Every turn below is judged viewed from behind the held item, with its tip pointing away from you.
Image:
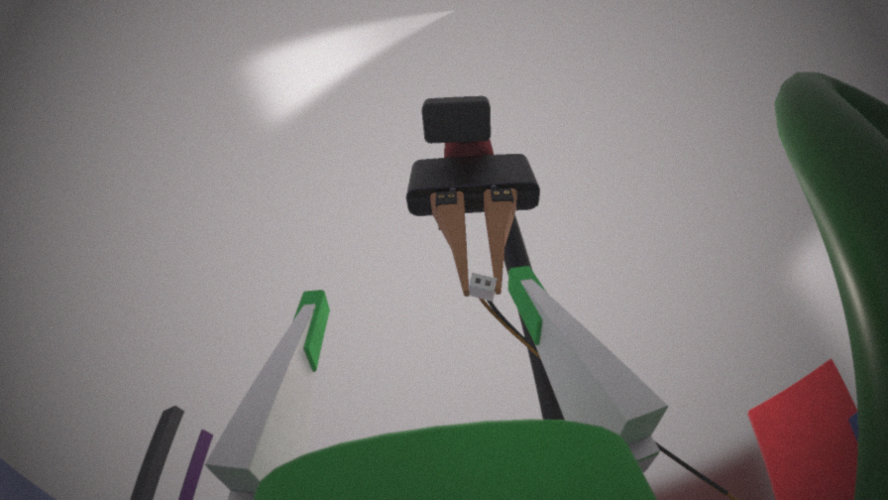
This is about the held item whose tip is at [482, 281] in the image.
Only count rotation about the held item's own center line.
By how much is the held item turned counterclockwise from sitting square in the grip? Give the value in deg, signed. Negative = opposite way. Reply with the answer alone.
18
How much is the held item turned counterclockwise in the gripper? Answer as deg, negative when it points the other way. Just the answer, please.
18
